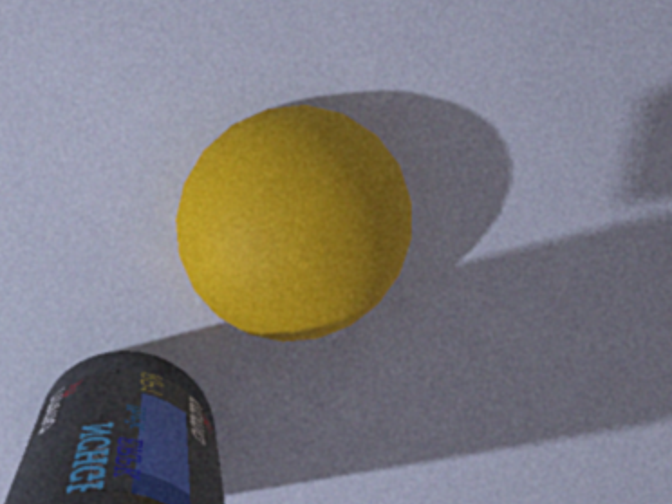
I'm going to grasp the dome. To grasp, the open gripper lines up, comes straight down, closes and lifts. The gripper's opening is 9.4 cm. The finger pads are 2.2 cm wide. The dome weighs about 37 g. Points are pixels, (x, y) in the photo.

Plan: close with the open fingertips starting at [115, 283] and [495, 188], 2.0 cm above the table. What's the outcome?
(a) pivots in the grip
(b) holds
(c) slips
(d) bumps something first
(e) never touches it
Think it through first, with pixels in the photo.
Way in: clear.
The fingers overlap it by 1.1 cm from their tips.
They meet a corner or a slope.
That's too steep for friction to hold.
Answer: c
